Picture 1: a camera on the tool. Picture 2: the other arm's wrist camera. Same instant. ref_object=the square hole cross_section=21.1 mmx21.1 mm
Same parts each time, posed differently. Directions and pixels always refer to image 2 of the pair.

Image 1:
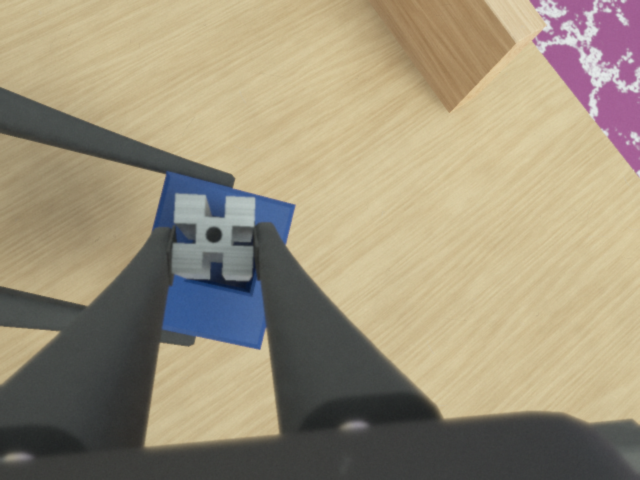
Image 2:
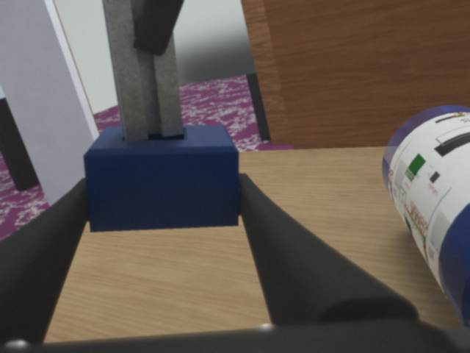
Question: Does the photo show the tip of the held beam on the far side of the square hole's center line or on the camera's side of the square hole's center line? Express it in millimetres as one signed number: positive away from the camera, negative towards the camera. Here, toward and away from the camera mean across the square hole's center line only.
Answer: -3
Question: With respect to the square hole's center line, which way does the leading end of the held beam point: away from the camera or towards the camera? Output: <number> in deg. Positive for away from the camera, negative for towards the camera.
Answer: 5
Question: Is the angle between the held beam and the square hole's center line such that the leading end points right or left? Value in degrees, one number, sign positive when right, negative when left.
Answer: 4
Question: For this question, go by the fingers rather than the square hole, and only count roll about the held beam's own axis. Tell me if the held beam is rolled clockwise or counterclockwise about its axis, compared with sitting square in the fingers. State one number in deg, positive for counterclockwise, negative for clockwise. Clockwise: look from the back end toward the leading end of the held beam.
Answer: -6

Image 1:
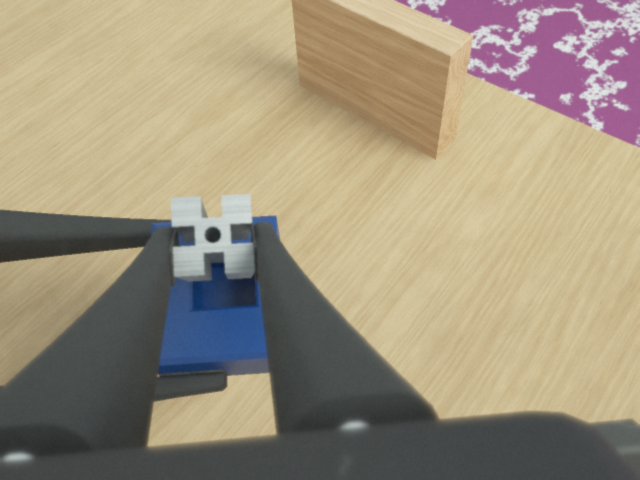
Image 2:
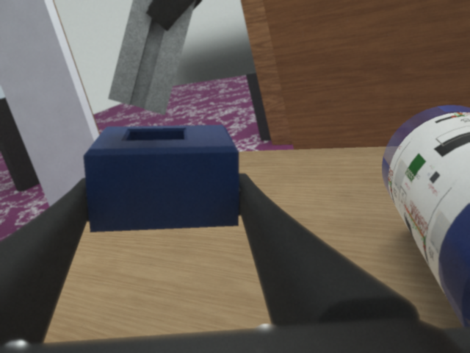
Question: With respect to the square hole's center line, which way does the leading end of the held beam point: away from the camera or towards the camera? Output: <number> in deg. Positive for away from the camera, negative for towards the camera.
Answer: -6
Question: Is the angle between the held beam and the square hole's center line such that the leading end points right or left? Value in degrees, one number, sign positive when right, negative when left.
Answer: -17
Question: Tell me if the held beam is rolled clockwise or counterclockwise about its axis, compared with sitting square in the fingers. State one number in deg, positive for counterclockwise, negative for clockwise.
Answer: 0

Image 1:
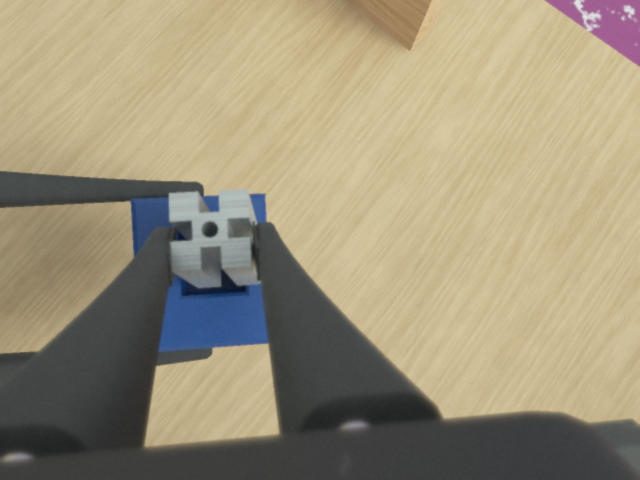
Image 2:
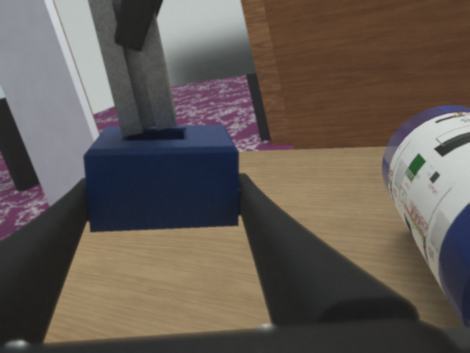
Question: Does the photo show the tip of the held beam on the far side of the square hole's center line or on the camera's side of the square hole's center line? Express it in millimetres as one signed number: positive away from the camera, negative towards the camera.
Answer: 5
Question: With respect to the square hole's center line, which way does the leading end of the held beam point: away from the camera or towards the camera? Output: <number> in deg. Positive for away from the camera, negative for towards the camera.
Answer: 4
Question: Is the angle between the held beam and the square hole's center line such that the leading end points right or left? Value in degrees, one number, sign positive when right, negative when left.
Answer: 10
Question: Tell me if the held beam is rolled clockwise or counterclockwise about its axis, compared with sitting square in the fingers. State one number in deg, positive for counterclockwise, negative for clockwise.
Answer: 0
